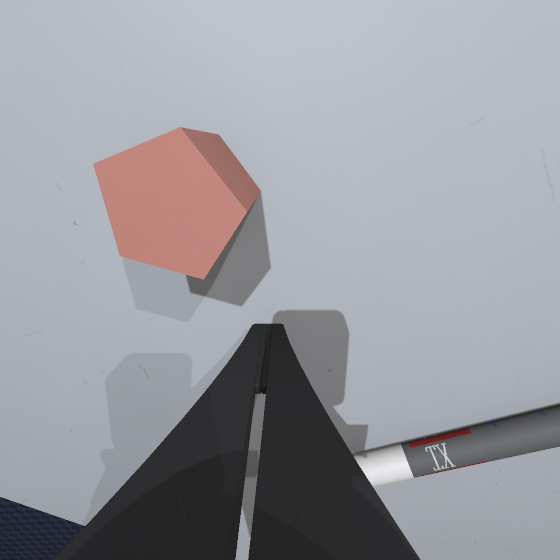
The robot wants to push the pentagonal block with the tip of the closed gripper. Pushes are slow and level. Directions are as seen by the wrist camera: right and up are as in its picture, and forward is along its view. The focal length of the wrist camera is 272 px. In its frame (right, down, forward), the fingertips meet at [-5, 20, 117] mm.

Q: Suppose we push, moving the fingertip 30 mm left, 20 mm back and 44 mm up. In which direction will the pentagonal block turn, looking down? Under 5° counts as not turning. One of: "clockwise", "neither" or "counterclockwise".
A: clockwise
